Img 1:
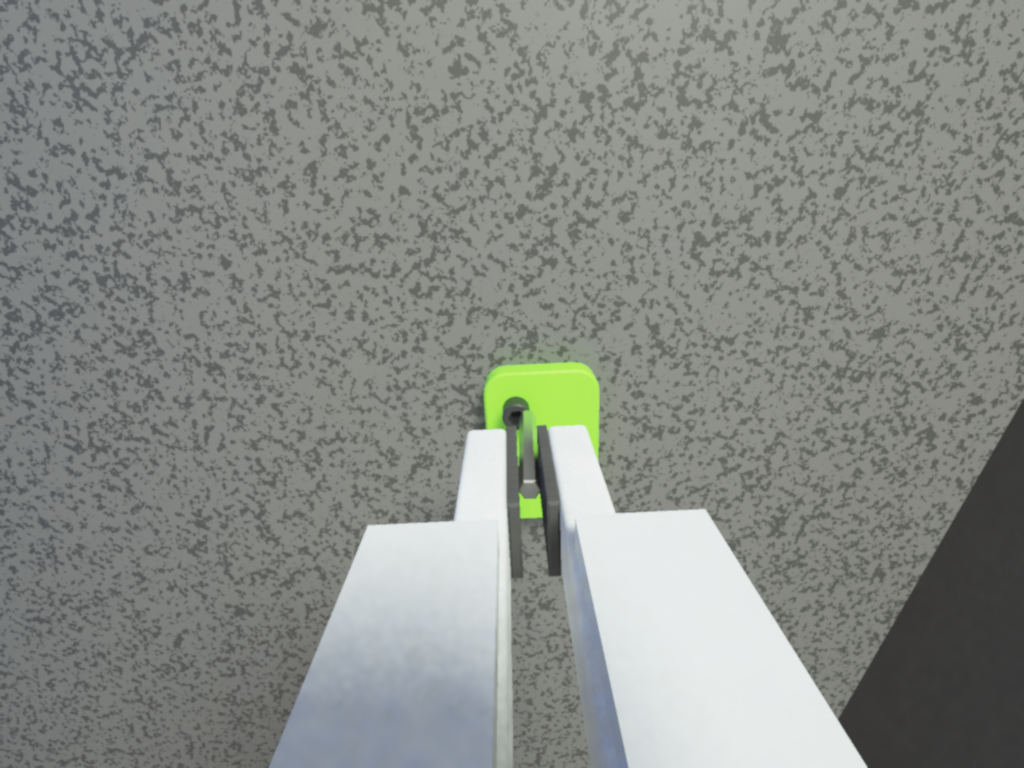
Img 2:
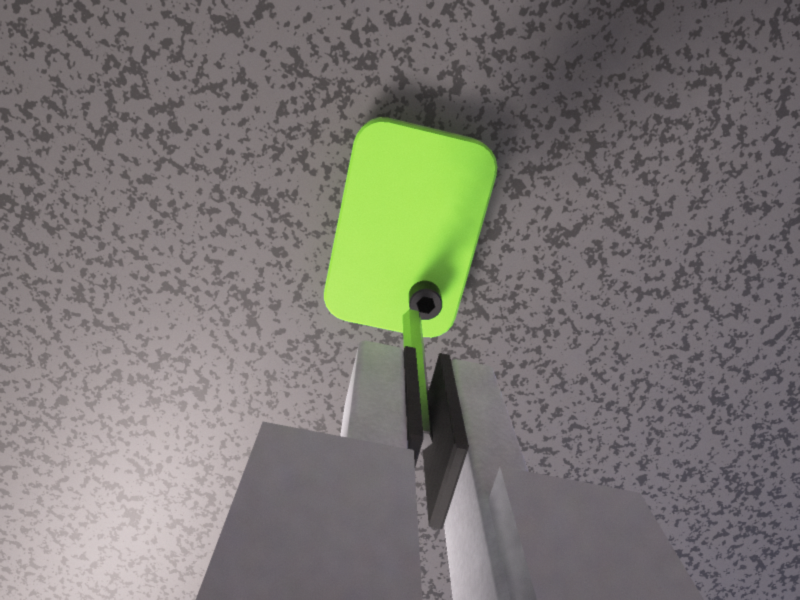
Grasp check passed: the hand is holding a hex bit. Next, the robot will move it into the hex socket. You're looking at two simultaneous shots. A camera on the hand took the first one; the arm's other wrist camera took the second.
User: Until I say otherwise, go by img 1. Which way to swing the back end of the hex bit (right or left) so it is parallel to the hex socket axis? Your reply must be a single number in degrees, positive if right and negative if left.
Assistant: +1

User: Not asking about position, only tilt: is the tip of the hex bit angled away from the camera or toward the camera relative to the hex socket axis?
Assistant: away

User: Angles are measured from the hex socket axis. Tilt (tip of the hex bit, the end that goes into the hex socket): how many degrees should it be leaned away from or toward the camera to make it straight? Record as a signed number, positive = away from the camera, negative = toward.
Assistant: -6°

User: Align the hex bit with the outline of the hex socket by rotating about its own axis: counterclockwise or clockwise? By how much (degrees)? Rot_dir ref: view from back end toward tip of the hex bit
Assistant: 0 degrees

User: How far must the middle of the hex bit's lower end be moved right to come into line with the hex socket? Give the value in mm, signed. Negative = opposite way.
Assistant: -3.3

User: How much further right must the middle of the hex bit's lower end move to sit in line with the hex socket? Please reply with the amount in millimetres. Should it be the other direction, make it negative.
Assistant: -3.3
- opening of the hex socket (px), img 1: [516, 417]
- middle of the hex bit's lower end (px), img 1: [527, 417]
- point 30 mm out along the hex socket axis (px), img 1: [519, 470]
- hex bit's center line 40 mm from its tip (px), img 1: [529, 478]
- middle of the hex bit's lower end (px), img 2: [411, 316]
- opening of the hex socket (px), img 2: [425, 305]
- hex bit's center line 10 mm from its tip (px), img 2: [413, 337]
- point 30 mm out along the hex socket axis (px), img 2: [433, 359]
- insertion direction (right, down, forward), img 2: [-0.01, -0.35, 0.94]
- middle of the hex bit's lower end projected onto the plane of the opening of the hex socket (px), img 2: [411, 310]
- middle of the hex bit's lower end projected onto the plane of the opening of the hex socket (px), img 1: [527, 410]

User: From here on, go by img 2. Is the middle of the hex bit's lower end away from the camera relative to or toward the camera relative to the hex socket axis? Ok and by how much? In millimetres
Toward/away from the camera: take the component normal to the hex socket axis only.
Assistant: away, 0.9 mm

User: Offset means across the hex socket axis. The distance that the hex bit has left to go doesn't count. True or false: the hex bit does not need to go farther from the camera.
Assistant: True
